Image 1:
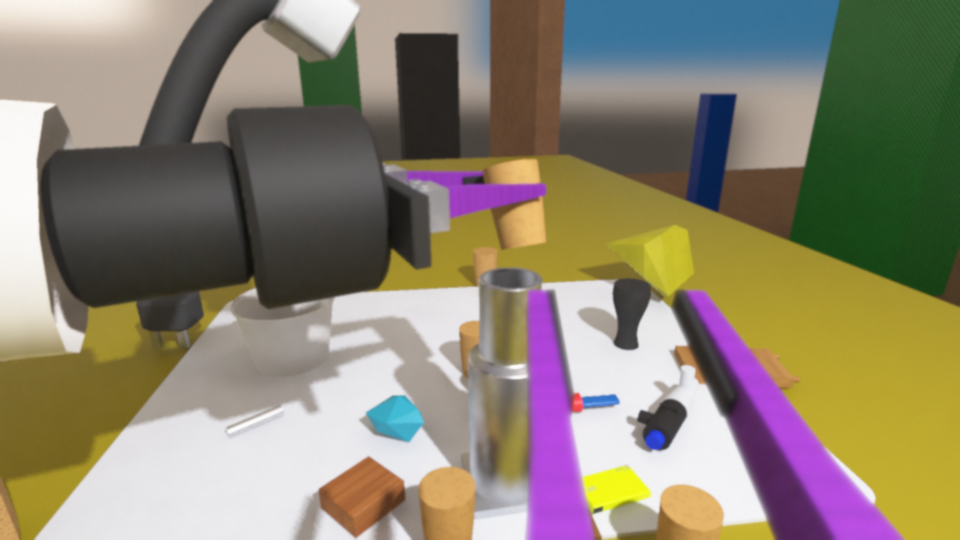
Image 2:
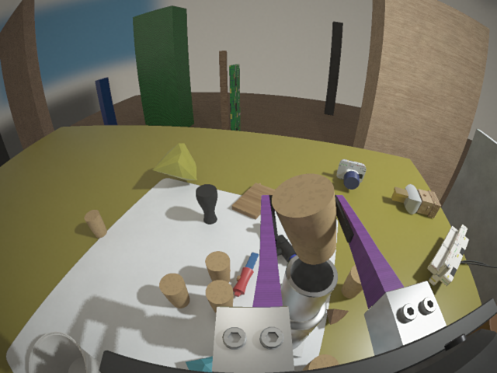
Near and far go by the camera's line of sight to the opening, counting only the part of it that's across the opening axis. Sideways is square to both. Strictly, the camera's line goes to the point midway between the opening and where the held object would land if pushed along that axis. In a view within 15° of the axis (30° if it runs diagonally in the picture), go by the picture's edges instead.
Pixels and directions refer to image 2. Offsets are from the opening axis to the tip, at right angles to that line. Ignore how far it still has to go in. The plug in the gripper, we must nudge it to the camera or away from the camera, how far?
To the camera, 5.8 mm.

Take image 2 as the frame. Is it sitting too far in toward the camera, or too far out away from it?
Too far out away from it

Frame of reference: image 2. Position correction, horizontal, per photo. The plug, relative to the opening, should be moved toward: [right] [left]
Right

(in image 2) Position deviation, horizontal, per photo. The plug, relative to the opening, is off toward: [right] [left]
Left

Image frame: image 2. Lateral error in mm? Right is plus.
-3.2 mm

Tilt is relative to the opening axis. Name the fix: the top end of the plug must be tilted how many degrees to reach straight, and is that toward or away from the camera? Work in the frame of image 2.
11 degrees away from the camera

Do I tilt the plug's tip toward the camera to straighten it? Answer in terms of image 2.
Yes.

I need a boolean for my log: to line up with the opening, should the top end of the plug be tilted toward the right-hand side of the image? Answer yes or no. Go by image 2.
yes
